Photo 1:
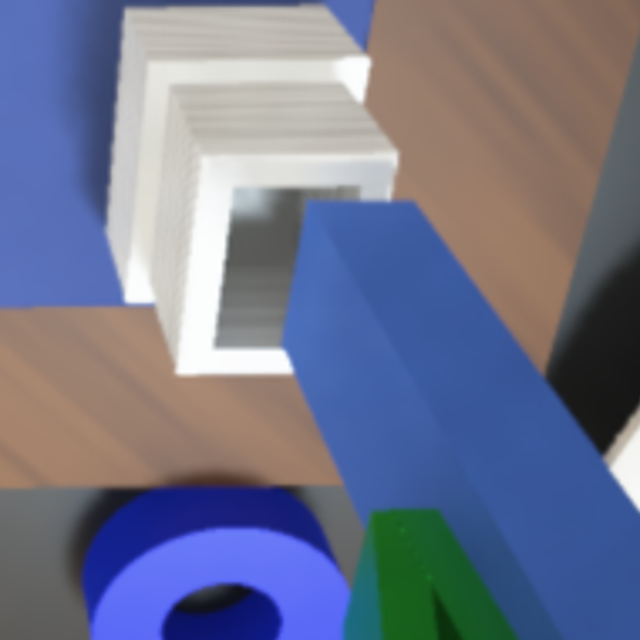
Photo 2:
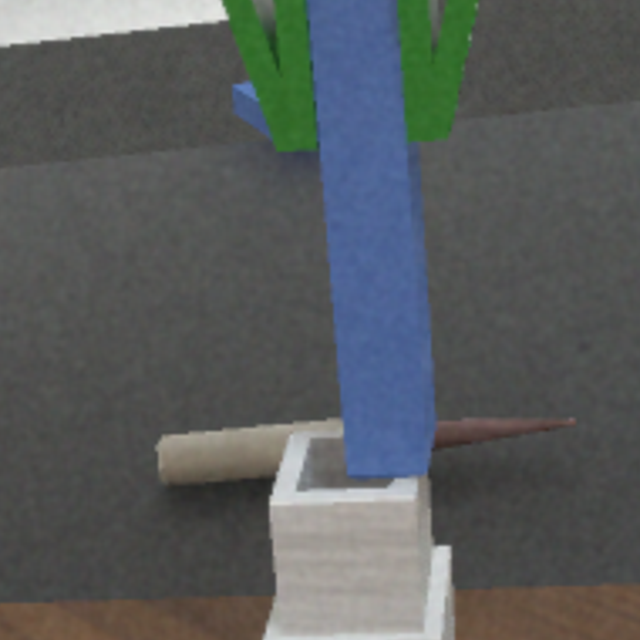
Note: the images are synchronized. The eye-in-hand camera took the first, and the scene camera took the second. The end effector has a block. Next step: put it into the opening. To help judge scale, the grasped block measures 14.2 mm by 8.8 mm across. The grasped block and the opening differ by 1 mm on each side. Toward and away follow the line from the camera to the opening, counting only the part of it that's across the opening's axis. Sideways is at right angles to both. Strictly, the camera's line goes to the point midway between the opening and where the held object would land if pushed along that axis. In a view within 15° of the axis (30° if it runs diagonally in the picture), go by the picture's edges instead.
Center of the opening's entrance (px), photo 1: (284, 270)
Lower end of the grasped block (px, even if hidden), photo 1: (342, 270)
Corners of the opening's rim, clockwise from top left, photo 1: (232, 187), (362, 185), (332, 349), (211, 350)
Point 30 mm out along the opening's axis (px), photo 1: (390, 483)
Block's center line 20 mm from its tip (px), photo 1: (416, 398)
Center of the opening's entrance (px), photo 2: (349, 462)
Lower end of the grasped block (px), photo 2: (393, 457)
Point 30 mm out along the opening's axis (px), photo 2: (329, 202)
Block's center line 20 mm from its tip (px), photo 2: (380, 286)
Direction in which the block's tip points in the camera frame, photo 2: [0.13, 0.89, 0.43]
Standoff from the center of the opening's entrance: 0.2 mm
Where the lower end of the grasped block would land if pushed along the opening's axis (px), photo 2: (393, 459)
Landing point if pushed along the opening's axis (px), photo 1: (342, 269)
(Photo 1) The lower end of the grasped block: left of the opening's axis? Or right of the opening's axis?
Right
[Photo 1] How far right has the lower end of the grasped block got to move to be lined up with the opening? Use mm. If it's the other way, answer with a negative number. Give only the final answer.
-4.3
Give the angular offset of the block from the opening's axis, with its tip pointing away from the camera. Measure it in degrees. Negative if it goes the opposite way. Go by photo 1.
0.7
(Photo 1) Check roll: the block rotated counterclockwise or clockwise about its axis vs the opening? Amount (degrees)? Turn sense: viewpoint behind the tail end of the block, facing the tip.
1.3° clockwise
